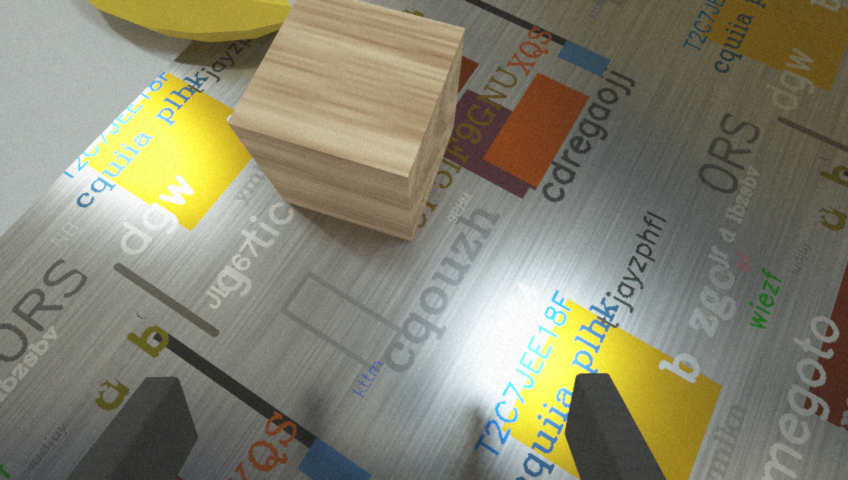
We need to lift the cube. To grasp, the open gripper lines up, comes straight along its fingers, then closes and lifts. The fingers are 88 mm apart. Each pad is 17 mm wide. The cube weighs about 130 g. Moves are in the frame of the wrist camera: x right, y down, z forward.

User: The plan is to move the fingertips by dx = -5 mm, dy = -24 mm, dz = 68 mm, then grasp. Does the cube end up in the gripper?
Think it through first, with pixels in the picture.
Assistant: Open fingertips: [270, 277] and [496, 275]
Their height above the table: 11 mm
Way in: clear.
Between the pads: nothing. They close 18 mm to the side of it.
Answer: No

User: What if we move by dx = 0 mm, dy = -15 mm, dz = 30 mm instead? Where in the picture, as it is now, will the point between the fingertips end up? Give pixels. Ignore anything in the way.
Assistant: [389, 317]
